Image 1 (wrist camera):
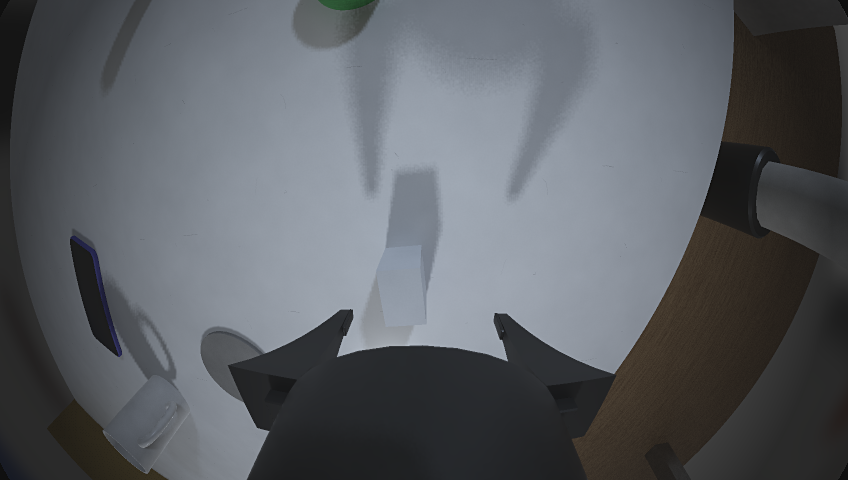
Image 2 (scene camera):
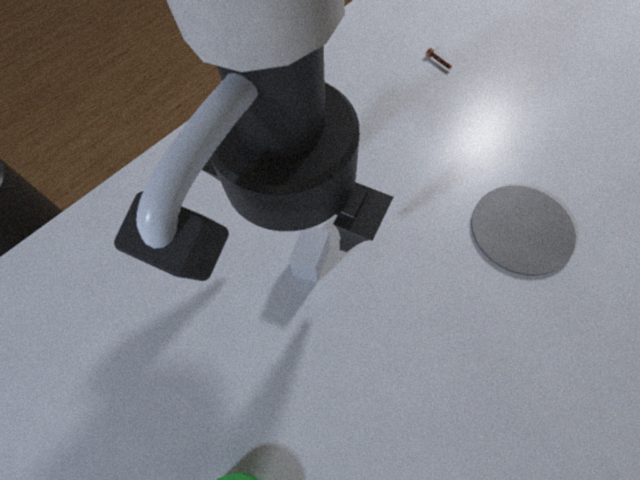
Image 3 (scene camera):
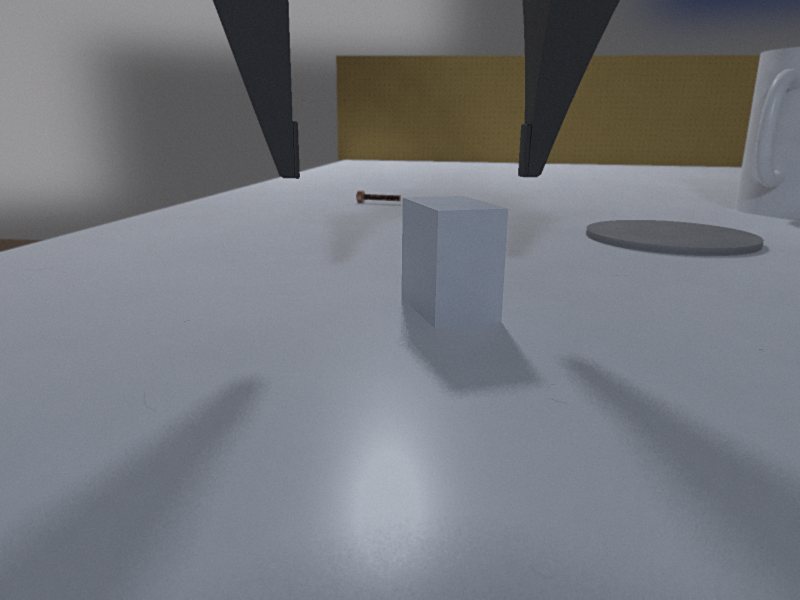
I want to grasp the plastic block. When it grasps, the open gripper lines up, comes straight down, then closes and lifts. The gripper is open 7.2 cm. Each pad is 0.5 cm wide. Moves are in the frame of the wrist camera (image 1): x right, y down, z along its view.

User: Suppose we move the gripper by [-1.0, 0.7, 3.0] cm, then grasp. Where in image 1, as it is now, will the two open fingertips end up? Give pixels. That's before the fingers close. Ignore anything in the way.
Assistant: [348, 311] and [465, 315]

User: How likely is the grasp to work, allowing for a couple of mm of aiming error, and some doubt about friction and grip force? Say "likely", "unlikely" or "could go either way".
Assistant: unlikely

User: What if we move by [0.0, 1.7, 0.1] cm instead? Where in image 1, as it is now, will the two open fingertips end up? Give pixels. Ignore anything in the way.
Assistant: [355, 343] and [491, 346]

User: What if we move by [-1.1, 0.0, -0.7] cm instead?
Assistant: [328, 315] and [474, 321]
